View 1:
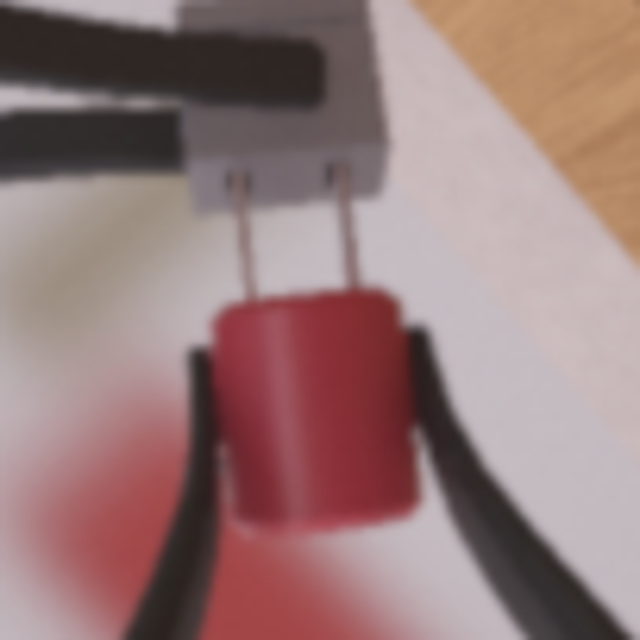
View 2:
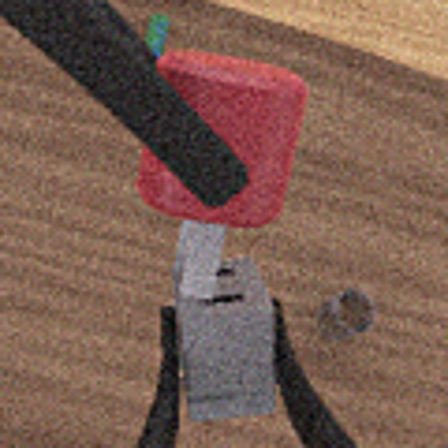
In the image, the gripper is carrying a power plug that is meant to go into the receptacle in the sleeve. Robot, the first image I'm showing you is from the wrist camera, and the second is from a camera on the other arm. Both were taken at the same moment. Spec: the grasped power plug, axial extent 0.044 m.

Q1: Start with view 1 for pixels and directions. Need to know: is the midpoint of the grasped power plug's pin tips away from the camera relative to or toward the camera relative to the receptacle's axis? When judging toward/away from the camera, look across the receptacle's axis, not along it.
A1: Toward

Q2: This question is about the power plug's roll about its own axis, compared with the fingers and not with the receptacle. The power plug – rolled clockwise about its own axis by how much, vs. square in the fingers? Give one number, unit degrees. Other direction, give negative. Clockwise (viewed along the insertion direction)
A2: 0

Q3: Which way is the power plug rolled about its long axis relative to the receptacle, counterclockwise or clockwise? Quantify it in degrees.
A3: 0 degrees

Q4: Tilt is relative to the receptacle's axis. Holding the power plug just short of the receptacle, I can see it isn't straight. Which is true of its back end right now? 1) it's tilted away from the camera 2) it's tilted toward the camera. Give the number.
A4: 1

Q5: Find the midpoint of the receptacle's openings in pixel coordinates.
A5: [288, 180]

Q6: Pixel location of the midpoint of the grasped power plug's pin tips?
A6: [288, 169]

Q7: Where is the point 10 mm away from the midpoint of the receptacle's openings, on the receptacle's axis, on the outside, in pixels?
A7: [297, 253]

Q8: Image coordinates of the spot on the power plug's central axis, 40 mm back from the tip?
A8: [324, 491]

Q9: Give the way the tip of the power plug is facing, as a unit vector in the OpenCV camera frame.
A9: [-0.11, -0.99, 0.06]

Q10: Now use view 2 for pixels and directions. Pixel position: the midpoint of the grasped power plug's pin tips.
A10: [191, 284]

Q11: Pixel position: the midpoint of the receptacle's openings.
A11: [218, 285]

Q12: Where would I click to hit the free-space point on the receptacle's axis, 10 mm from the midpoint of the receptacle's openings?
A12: [216, 238]

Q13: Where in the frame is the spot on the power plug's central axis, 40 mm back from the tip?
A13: [231, 85]

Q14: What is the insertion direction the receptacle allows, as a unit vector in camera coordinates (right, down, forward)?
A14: [0.05, 0.90, 0.43]

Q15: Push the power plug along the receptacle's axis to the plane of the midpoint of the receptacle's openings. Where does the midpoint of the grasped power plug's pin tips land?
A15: [191, 288]

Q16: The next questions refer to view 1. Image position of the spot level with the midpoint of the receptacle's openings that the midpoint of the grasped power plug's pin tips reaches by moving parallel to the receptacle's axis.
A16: [287, 163]
